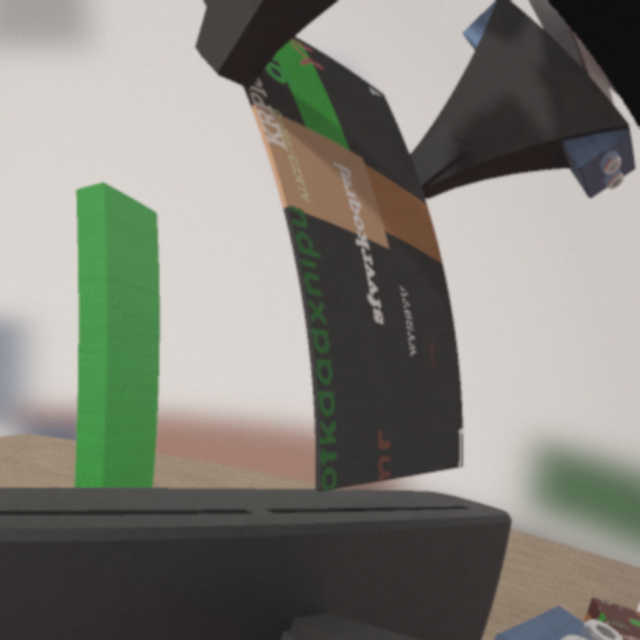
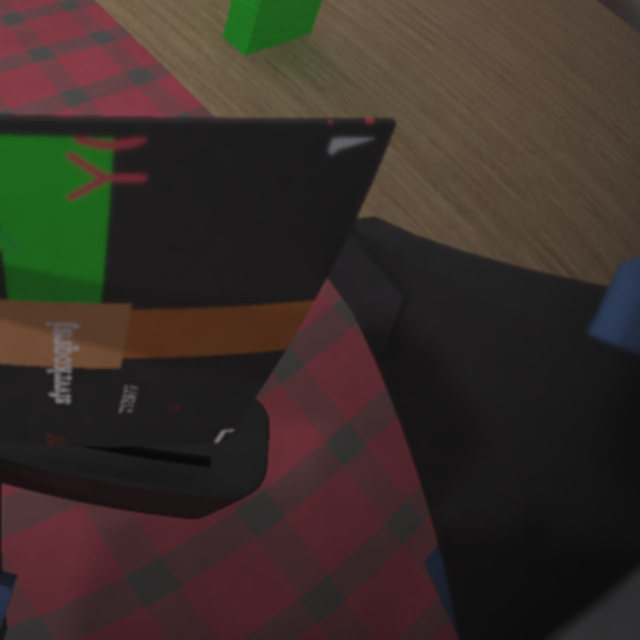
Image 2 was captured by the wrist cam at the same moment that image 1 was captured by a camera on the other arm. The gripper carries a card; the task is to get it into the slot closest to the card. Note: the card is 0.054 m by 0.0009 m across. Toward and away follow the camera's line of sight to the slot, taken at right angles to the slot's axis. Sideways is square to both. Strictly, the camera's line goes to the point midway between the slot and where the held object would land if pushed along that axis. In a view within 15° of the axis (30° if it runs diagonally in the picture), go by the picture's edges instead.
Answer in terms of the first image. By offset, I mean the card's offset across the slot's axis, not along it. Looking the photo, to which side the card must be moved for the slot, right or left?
Left
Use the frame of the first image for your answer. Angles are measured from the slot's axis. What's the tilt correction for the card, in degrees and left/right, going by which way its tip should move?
6° left
